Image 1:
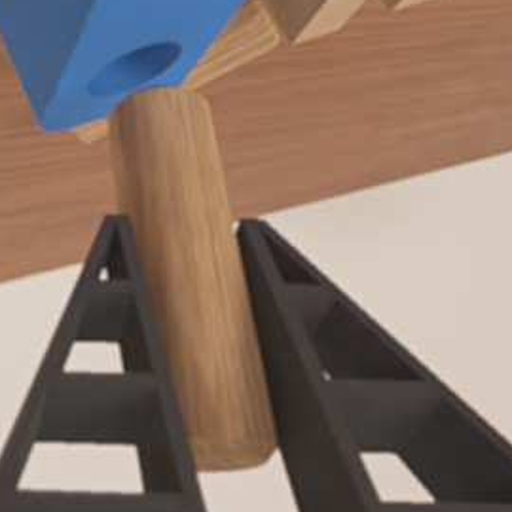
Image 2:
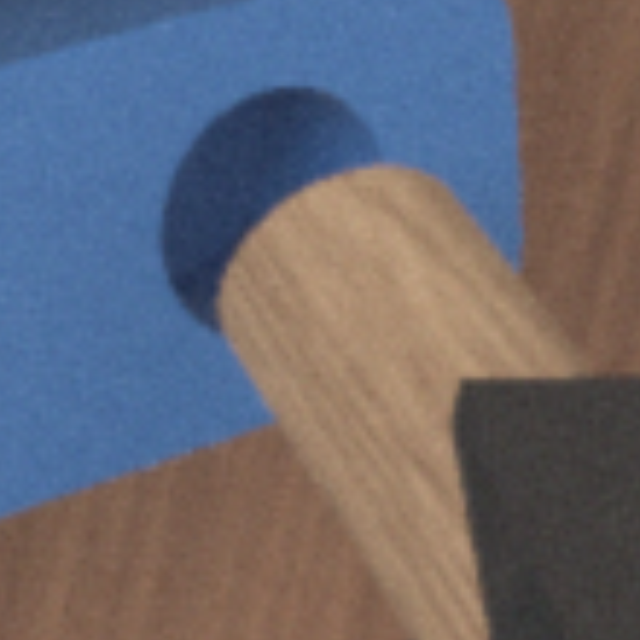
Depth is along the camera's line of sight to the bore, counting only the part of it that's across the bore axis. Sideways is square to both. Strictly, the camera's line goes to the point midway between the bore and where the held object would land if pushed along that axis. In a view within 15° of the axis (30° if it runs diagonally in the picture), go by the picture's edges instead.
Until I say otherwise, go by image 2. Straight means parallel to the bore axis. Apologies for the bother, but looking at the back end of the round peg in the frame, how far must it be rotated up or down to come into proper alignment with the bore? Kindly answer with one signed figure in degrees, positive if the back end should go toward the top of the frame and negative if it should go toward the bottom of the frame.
+22°
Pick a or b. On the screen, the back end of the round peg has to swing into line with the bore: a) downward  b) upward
b
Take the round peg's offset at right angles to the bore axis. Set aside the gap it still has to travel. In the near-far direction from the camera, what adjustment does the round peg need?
Move it farther from the camera.
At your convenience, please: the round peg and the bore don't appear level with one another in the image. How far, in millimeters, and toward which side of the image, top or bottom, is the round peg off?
Toward the bottom, 0.9 mm
